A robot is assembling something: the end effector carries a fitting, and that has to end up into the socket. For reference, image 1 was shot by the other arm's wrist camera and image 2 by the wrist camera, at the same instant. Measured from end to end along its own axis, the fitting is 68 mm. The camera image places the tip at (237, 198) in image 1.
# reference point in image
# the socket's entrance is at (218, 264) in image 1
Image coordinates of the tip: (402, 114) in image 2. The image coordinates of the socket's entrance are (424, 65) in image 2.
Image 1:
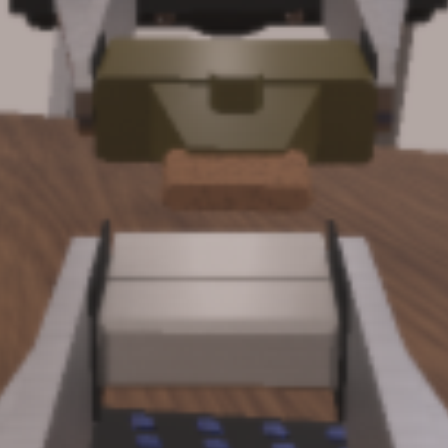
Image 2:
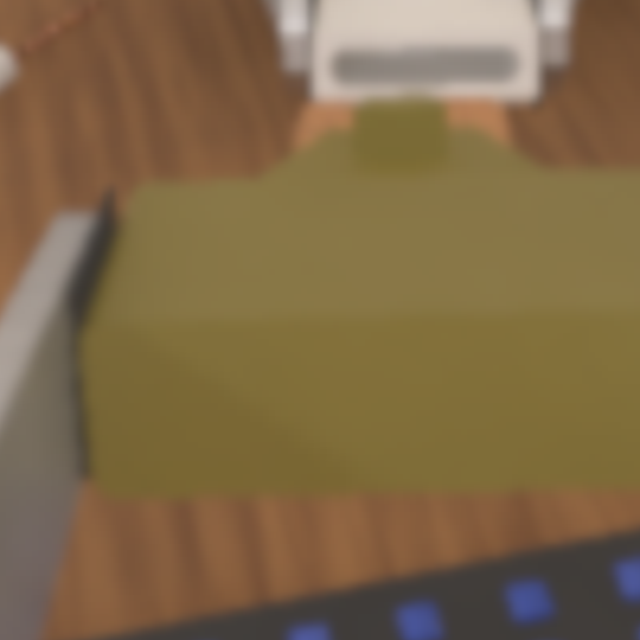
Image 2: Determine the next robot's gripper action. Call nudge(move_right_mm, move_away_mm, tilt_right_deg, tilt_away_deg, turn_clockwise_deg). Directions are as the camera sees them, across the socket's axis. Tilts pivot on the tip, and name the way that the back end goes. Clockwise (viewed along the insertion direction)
nudge(2.5, 1.2, 0, 0, 1)
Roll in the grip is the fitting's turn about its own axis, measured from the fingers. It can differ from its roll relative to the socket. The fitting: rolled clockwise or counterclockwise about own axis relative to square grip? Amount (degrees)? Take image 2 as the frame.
Counterclockwise, 1.4°
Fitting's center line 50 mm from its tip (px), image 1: (233, 102)
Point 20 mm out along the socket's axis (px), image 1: (218, 209)
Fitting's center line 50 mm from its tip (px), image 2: (403, 308)
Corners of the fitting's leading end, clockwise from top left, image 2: (306, 100), (498, 94), (498, 129), (308, 135)
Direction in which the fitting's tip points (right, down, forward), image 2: [0.04, -0.38, 0.93]
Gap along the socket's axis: 21.5 mm
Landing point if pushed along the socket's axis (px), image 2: (402, 56)
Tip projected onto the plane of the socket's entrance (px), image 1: (239, 255)
